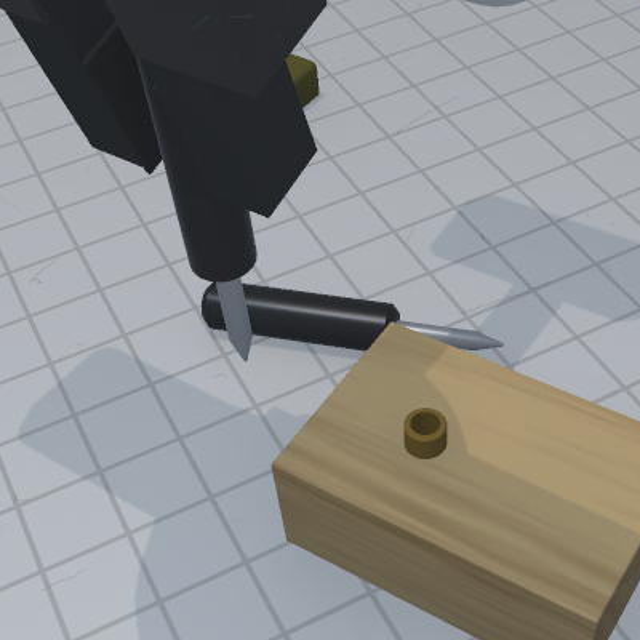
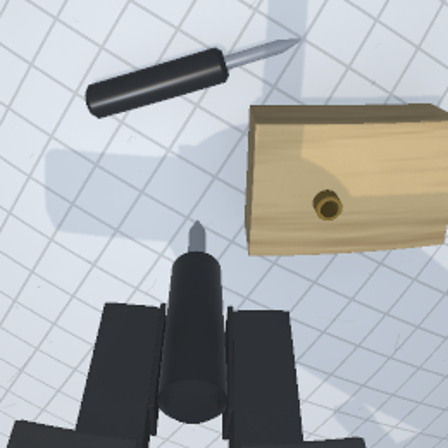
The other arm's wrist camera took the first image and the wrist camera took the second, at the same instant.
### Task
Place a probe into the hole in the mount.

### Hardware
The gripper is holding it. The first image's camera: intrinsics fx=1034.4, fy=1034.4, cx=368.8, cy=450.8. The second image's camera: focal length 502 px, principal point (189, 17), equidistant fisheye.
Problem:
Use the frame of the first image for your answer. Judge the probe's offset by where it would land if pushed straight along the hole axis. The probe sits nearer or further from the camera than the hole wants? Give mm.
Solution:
Further, 25 mm.
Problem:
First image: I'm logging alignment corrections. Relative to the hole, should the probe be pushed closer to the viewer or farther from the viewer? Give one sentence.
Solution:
It should be pushed closer to the viewer.
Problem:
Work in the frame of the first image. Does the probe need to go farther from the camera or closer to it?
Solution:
Closer to the camera, by 25 mm.
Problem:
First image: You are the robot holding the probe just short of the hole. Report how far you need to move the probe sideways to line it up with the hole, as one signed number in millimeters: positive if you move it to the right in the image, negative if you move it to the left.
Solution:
+38 mm
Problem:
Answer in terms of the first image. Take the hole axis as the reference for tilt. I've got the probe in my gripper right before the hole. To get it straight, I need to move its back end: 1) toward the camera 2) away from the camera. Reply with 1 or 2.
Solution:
2
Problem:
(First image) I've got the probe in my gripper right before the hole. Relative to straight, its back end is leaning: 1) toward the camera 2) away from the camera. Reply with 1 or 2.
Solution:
1
